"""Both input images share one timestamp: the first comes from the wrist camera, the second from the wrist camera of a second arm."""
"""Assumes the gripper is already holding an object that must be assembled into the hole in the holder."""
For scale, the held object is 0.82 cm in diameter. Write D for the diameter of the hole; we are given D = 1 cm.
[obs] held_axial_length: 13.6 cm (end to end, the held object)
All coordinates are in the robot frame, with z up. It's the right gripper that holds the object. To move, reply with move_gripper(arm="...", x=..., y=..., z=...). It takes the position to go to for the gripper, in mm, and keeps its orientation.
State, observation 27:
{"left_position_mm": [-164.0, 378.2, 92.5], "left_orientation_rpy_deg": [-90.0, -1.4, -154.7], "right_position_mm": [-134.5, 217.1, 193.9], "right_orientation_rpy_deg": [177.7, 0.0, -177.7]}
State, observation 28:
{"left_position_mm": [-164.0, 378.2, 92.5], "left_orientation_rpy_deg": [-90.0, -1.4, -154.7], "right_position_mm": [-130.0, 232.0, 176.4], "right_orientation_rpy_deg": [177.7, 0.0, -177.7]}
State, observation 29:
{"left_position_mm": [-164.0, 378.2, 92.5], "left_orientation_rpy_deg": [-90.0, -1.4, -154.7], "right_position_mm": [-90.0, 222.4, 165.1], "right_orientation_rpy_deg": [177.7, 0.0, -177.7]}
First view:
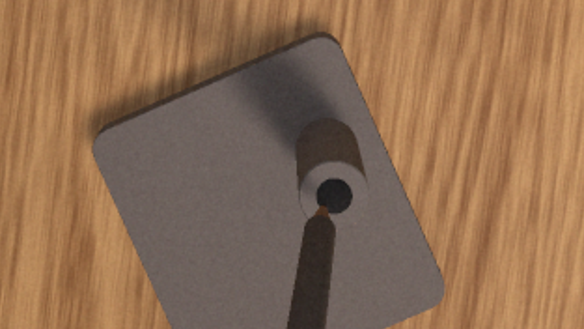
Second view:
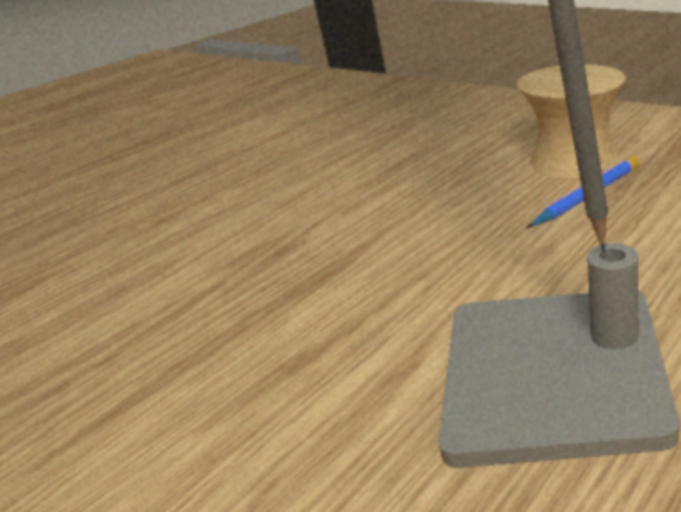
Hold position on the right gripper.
move_gripper(arm="right", x=-90.0, y=222.4, z=165.1)
